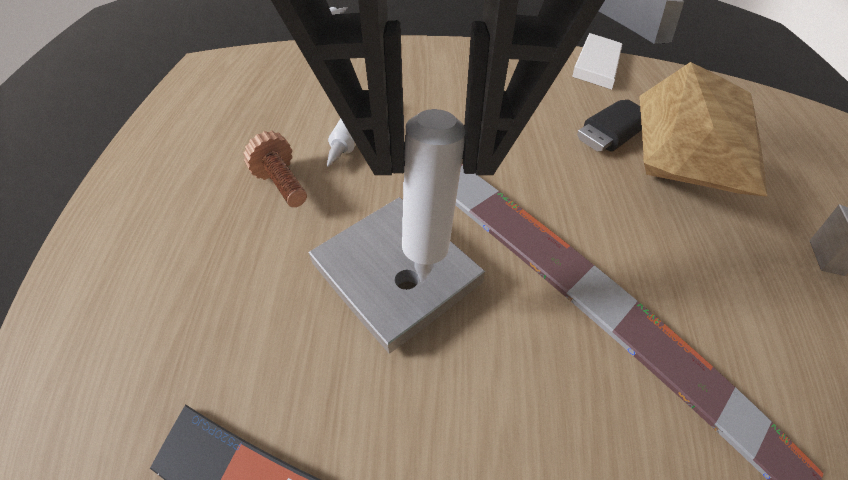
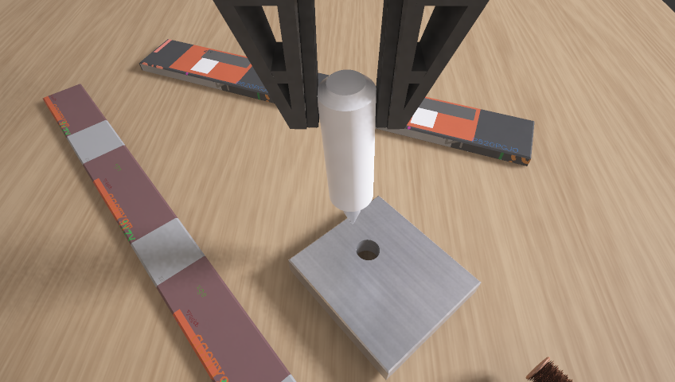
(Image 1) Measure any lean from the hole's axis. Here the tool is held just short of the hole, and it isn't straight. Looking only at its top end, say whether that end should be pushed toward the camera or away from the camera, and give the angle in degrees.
Toward the camera, 3°
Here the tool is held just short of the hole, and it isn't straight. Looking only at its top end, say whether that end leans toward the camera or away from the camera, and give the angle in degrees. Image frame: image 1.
Away from the camera, 3°
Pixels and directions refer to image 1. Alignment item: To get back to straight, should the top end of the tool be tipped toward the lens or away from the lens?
The top end should be tipped 3° toward the lens.
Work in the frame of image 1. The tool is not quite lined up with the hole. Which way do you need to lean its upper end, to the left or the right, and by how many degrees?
To the left, 3°
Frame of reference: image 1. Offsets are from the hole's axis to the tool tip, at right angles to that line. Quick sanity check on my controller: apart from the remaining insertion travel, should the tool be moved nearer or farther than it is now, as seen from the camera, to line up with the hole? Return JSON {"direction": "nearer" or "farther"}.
{"direction": "farther"}
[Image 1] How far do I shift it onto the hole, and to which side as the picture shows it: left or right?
4.4 mm to the left
